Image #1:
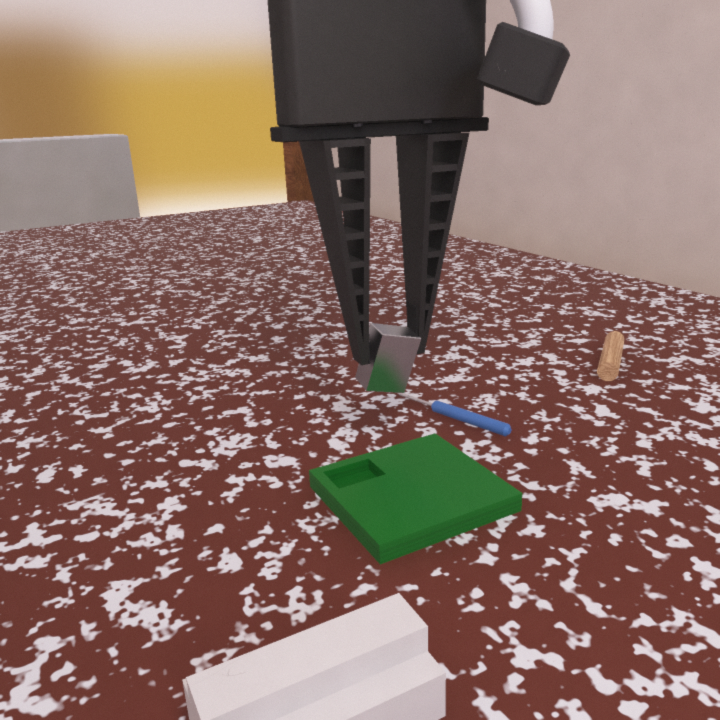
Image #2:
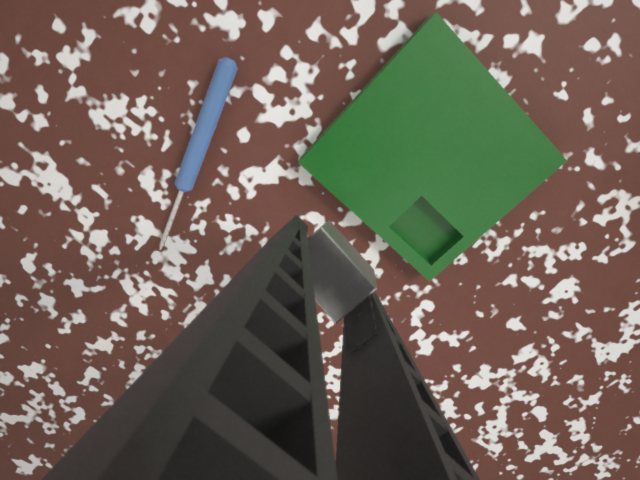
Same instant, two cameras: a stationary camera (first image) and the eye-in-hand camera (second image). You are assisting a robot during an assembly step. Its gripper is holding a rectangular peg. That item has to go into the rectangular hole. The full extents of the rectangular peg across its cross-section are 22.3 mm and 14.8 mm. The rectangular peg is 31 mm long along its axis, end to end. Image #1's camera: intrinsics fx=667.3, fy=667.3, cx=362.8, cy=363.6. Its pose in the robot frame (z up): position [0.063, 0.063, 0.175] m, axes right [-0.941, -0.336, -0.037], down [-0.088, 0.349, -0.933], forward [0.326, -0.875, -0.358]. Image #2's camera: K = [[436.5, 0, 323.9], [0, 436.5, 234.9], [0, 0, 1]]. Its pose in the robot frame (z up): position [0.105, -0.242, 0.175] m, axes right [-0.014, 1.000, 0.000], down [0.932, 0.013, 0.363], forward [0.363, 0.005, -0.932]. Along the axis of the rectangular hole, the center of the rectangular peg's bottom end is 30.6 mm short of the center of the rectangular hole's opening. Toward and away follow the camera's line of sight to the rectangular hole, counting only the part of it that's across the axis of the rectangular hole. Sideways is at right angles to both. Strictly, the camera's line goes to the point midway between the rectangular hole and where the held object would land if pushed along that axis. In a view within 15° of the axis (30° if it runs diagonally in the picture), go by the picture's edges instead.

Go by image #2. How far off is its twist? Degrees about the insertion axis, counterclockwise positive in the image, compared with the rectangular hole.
-4.1
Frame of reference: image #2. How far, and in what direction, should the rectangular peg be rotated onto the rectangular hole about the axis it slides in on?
4.1 degrees counterclockwise
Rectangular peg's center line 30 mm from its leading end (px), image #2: [328, 274]
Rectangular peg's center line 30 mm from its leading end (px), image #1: [395, 332]
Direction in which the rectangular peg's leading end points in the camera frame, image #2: [0.09, -0.09, 0.99]
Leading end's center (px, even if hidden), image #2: [335, 259]
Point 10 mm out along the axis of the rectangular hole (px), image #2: [432, 241]
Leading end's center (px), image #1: [379, 385]
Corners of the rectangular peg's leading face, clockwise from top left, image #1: [355, 378], [391, 380], [402, 393], [366, 391]
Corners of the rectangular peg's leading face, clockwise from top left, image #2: [299, 249], [329, 221], [372, 269], [341, 295]
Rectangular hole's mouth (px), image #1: [354, 473]
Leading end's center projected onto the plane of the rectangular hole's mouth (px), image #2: [333, 227]
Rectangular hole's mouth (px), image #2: [426, 231]
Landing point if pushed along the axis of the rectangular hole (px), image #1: [381, 438]
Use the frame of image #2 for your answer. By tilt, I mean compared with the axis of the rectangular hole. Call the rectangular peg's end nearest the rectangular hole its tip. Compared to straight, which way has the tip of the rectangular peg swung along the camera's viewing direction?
Away from the camera
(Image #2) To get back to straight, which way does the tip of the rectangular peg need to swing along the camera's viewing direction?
Toward the camera
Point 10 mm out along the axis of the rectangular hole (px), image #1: [353, 454]
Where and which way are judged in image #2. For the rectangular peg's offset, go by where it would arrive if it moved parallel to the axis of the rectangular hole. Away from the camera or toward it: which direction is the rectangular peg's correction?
Away from the camera.
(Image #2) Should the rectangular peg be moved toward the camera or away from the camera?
away from the camera
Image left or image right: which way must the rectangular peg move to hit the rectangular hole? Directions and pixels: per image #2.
Image right
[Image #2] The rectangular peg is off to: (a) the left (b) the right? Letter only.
a
